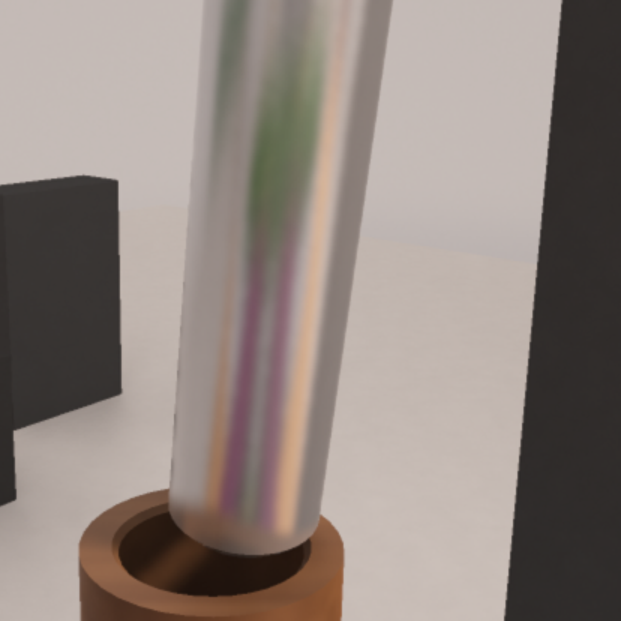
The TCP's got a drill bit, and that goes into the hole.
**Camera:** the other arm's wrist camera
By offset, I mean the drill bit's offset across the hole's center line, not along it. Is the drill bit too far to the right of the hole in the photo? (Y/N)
Y
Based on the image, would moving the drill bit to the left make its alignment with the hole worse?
No
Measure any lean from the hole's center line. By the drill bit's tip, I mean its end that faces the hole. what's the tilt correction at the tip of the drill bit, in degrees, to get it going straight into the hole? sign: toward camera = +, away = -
+9°
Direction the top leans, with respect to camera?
Toward the camera.
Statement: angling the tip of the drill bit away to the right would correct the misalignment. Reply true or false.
true
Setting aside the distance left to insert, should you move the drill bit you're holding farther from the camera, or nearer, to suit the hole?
Nearer
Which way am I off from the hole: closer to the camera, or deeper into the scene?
Deeper into the scene.
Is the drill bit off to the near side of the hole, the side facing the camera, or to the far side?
far
